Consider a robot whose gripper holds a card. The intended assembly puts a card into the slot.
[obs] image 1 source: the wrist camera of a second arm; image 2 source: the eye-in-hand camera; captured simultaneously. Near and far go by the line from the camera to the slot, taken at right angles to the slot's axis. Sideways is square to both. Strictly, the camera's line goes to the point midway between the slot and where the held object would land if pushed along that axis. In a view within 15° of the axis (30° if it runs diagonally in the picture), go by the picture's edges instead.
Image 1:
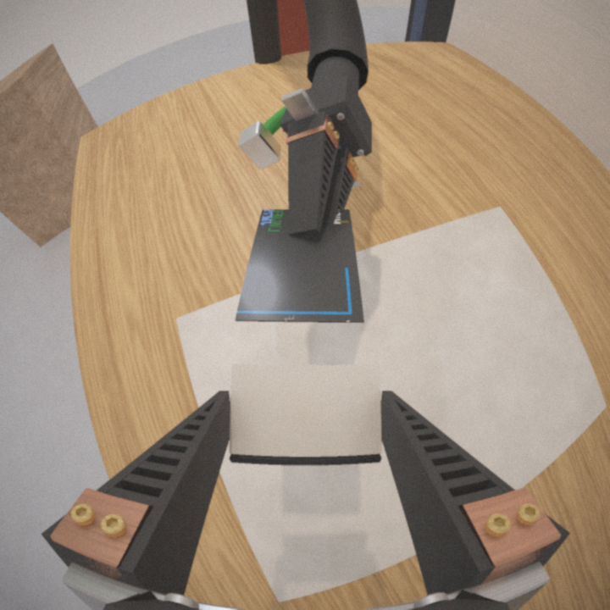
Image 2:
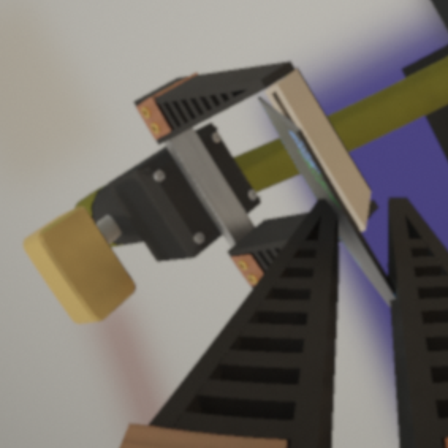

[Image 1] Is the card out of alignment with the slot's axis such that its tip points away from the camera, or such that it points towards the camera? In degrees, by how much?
towards, 20°
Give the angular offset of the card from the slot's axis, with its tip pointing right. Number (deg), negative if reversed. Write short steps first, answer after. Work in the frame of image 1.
Tip at (298, 321)
50 mm back along its center line: (303, 245)
If it were straight, that would be at (299, 221)
The difference has a component of 3.7 px right
At about 1.99 px/mm, that's 3.7 / 1.99 = 1.9 mm
Its rear end leans asin(1.9 / 50) = 2° that way, so its tip points left
So: -2
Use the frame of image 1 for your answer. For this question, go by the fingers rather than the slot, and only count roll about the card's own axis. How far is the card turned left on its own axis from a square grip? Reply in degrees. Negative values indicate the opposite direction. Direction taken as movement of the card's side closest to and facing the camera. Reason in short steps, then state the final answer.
Across its tip, its midline runs from (238, 320) to (360, 322)
Square in the fingers, that would run from (250, 337) to (356, 303)
So it's rolled about 28° right
So: -28
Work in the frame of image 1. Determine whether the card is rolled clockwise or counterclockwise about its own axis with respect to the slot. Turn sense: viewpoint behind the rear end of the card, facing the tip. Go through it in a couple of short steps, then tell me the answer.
Across its tip, its midline runs from (238, 320) to (360, 322)
Matched to the slot, that would run from (237, 319) to (360, 323)
So it's rolled about 2° clockwise
So: clockwise
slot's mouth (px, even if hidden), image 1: (305, 366)
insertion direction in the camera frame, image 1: [0.00, 0.94, -0.35]
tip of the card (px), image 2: (302, 174)
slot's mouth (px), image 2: (316, 162)
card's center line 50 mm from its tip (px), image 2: (336, 217)
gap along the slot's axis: 18.3 mm
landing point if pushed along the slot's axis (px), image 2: (311, 155)
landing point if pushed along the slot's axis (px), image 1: (298, 366)
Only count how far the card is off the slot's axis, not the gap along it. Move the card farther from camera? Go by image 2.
Yes
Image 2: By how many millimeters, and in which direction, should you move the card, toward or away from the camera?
1.6 mm away from the camera
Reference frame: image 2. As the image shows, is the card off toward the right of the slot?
No
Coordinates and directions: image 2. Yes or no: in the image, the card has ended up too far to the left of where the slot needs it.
Yes
